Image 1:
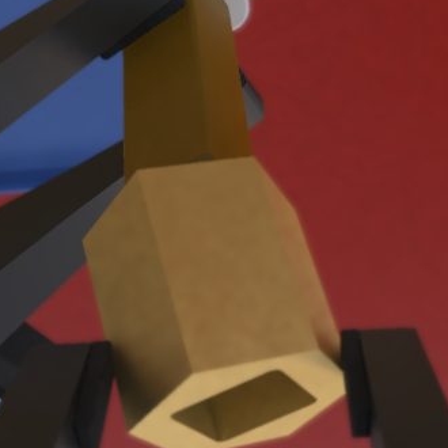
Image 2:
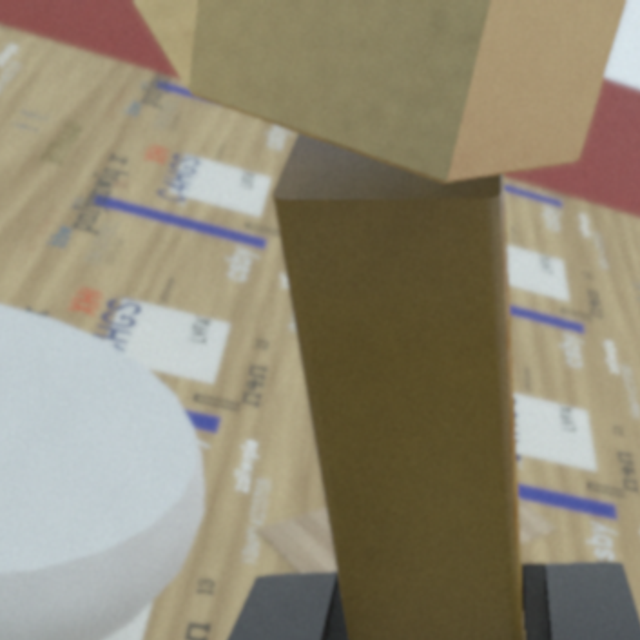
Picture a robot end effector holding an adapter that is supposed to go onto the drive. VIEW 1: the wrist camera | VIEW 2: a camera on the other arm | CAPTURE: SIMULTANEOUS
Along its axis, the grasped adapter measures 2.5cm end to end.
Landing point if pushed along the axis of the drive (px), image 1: (190, 201)
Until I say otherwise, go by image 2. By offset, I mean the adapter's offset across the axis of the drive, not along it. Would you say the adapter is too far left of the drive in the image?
Yes
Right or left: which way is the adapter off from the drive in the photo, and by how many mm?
Left, 1.4 mm
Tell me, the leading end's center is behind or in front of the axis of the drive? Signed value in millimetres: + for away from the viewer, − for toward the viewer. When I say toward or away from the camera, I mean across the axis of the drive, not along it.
0.5
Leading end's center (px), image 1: (192, 222)
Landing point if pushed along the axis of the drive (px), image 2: (370, 158)
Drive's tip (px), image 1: (195, 210)
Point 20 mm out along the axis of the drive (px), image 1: (205, 326)
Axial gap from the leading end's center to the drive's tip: 4.0 mm
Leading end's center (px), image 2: (362, 86)
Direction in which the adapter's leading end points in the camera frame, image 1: [-0.30, -0.88, 0.36]
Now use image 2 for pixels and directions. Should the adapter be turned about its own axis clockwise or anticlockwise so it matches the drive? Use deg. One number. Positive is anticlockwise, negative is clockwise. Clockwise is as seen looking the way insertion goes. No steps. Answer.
5.3
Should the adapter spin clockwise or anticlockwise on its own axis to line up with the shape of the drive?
Anticlockwise
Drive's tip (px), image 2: (394, 160)
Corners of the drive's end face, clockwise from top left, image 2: (301, 126), (502, 126), (500, 198), (269, 199)
